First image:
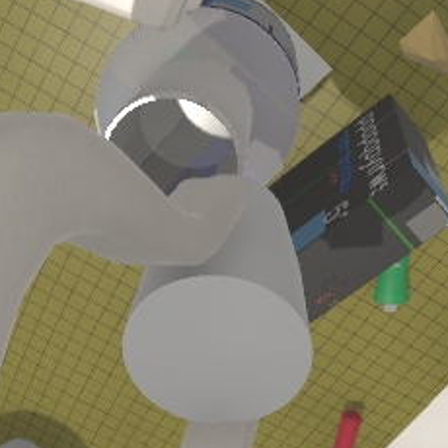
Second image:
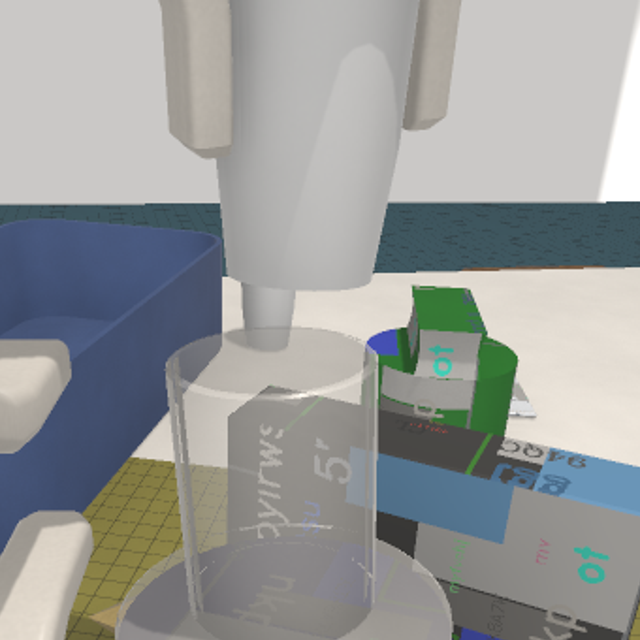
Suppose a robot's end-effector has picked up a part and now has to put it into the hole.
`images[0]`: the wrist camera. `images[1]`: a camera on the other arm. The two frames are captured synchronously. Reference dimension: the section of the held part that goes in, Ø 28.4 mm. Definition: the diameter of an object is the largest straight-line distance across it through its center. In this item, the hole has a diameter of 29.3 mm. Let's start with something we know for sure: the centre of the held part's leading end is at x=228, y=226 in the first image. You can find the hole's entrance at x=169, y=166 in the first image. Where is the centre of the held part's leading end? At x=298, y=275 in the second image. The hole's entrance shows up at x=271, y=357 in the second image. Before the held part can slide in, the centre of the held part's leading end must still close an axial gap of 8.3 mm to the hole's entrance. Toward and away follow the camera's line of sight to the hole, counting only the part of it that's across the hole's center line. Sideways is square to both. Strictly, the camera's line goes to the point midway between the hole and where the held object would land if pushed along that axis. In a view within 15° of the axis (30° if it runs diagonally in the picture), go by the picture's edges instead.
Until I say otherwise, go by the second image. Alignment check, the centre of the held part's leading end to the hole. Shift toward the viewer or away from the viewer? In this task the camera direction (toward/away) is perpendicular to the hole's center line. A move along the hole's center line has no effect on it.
toward
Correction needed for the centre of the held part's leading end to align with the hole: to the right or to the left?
left
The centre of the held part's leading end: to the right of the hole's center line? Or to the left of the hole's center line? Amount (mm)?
right, 4.7 mm
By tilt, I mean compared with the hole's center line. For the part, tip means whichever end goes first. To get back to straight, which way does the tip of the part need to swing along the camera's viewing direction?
Away from the camera
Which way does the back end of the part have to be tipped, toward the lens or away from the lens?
Toward the lens
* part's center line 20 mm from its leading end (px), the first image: x=223, y=280
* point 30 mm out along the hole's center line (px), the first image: x=143, y=222
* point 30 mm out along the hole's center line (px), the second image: x=262, y=144
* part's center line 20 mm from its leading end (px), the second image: x=306, y=144
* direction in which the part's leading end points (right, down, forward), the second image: [-0.05, 0.92, 0.39]
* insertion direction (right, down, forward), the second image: [0.04, 0.90, 0.44]
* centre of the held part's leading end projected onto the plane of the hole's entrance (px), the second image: x=300, y=324
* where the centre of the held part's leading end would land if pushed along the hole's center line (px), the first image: x=231, y=211
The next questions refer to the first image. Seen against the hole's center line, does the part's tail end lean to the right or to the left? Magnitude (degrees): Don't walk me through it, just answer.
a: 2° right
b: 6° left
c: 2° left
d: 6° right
a
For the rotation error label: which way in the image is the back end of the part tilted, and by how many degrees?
Right, 2°
